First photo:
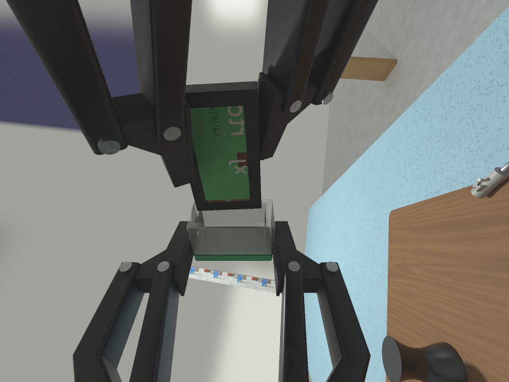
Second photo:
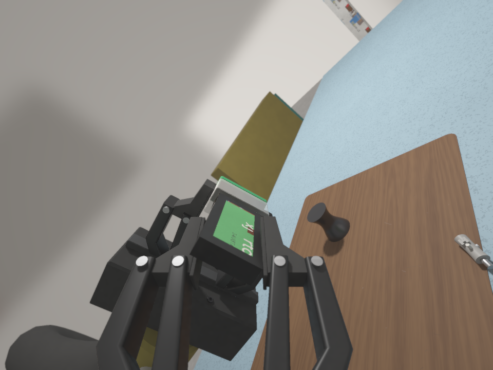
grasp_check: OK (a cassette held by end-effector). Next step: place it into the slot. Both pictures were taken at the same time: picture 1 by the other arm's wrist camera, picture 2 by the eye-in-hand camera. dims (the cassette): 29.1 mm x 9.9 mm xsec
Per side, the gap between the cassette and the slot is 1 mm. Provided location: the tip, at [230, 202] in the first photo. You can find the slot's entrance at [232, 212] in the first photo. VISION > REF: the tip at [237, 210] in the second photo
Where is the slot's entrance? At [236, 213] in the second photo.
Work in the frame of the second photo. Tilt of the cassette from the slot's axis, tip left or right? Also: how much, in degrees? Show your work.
Tip at [237, 210]
50 mm back along its center line: [226, 260]
If it were straight, that would be at [231, 263]
The difference has a component of 5.4 px left
At about 2.41 px/mm, that's 5.4 / 2.41 = 2.2 mm
Its tail end leans asin(2.2 / 50) = 3° that way, so its tip points right
Answer: Right, 3 degrees
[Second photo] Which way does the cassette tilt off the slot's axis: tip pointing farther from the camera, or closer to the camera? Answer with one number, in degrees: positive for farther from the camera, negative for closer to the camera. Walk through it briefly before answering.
If it were straight, the cassette would be seen about 26° from end-on
It's seen about 25° from end-on
Its tail end leans 26 - 25 = 1° closer to the camera, so its tip points farther from the camera
Answer: 1
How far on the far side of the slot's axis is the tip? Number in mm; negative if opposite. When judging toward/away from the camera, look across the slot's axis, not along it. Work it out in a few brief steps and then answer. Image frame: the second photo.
The second photo: tip at [237, 210], slot at [236, 213]
The first photo: tip at [230, 202], slot at [232, 212]
Let g be the gap along the axis, d the offset away from the second photo's camera, and s the offset to the right in the second photo
s ≈ 0.4 mm
In the second photo it looks -1.7 mm out along the axis: 0.45 g + 0.89 d = -1.7
In the first photo it looks 4.6 mm out along the axis: 0.73 g - 0.66 d + 0.19 s = 4.6
Solving: g = 3.1 mm, d = -3.5 mm
Answer: -3.5
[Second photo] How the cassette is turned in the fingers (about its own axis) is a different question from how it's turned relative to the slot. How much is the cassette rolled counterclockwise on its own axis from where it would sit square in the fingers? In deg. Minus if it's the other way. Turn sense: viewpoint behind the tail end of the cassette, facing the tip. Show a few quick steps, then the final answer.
Across its tip, its midline runs from [216, 199] to [257, 221]
Square in the fingers, that would run from [214, 210] to [260, 210]
So it's rolled about 31° clockwise
Answer: -31
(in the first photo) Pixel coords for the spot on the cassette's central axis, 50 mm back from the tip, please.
[214, 89]
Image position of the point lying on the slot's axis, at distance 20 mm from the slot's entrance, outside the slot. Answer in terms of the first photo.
[229, 176]
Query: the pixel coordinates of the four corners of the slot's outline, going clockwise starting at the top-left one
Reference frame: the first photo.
[200, 203], [265, 203], [266, 221], [196, 221]
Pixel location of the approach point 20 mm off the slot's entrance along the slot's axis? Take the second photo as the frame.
[234, 229]
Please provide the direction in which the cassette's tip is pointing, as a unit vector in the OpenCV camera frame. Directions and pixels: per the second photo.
[0.06, -0.31, 0.95]
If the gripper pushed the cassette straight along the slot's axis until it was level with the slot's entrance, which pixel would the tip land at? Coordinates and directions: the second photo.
[237, 208]
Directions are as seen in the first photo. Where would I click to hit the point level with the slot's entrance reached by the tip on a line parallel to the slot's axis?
[230, 207]
